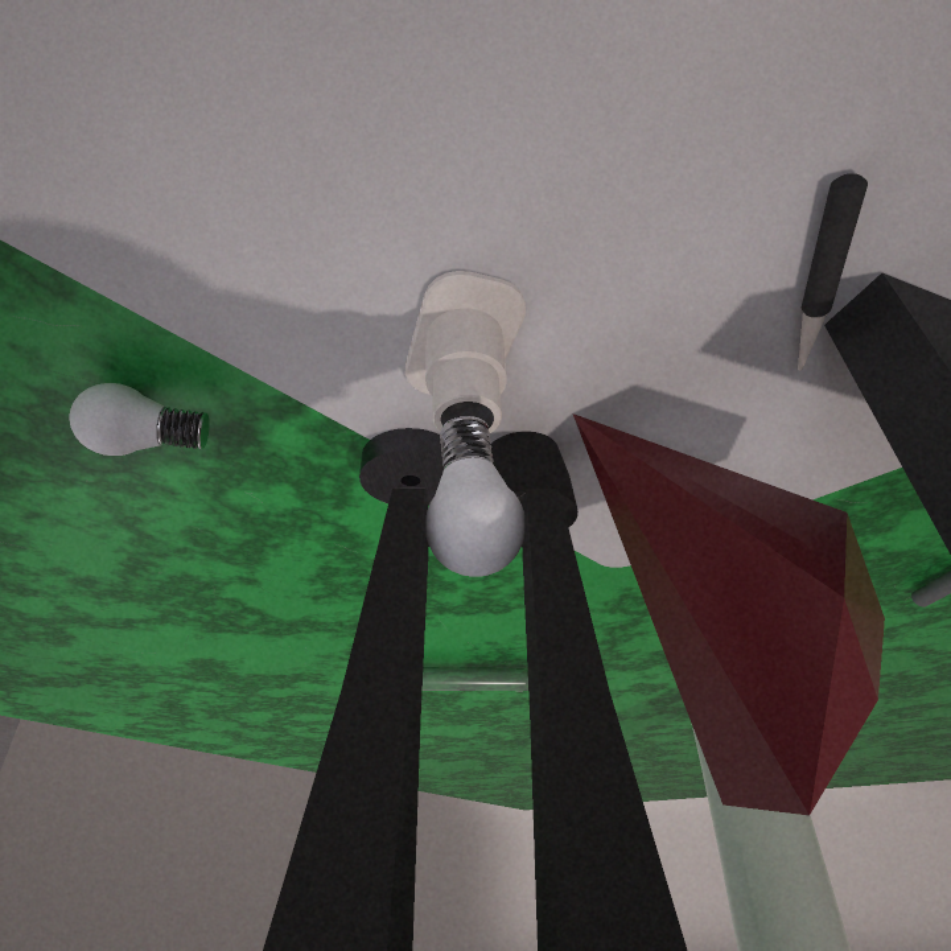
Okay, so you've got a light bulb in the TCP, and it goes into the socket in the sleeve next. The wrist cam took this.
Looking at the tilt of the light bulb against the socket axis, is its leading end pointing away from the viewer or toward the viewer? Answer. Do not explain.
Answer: Toward

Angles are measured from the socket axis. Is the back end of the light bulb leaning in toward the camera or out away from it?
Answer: away

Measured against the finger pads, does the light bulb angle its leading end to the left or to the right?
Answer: Left

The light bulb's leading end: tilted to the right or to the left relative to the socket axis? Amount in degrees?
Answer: Left, 4°

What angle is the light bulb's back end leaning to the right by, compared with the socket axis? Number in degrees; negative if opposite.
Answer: 4

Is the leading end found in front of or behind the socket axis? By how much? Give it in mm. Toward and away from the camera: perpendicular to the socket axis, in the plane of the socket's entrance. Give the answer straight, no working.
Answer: In front, 4.3 mm
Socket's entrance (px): [467, 419]
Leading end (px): [464, 430]
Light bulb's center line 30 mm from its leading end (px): [477, 544]
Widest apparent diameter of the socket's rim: 53 px
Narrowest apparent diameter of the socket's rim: 34 px
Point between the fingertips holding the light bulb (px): [475, 505]
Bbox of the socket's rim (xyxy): [440, 401, 493, 435]
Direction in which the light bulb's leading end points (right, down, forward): [-0.11, -0.85, 0.52]
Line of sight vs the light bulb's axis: 54°
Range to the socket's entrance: 14.6 cm
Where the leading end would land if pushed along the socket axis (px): [463, 408]
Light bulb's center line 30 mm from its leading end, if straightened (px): [467, 541]
